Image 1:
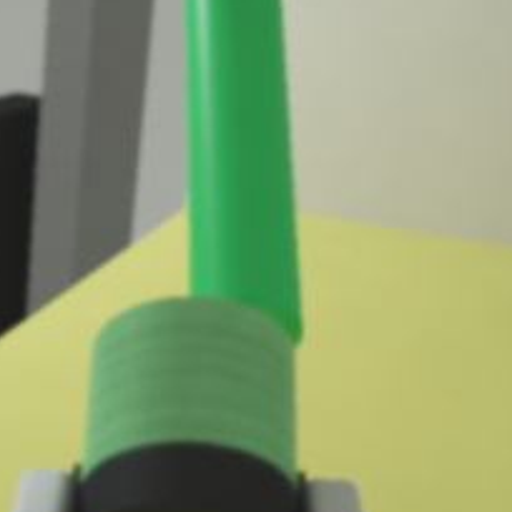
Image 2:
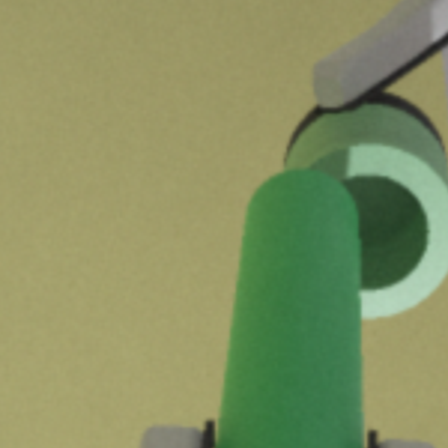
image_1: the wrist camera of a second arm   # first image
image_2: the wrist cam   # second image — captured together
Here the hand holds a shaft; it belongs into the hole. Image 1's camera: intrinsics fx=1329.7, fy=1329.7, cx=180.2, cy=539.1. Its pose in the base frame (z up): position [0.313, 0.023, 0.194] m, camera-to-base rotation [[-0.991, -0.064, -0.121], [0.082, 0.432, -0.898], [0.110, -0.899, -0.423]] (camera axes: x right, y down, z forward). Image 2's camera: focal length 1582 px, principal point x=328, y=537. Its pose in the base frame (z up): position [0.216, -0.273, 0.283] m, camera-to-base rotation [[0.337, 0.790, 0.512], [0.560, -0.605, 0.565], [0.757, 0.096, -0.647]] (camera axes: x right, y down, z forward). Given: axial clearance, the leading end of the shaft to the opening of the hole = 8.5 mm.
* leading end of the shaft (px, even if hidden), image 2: x=301, y=220
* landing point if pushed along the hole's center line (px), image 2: x=303, y=198
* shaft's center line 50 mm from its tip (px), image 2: x=292, y=411

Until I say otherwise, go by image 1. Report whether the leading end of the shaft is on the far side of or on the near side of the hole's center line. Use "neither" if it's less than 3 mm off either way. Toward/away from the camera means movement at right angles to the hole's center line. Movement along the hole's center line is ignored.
far side

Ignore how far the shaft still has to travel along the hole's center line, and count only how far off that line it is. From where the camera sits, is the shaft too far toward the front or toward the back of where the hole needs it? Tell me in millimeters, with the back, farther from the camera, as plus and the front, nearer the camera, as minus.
+7.5 mm
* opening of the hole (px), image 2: x=368, y=233

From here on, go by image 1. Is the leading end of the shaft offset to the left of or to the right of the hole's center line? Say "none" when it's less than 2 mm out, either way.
right

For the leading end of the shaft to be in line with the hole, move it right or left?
left

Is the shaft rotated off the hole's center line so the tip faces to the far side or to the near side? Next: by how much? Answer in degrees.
near side, 0.4°
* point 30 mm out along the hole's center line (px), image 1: x=199, y=168

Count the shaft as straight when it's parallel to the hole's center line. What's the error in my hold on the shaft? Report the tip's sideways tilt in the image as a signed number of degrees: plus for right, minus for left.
2.2°
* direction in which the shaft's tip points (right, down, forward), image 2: [0.01, -0.55, 0.83]
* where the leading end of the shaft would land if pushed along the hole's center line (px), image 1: x=246, y=397
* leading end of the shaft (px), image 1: x=246, y=340
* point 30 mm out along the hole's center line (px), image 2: x=371, y=324
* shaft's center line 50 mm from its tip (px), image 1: x=235, y=58
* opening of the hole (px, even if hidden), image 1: x=193, y=360
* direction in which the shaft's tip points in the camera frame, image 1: [0.01, 0.88, -0.48]
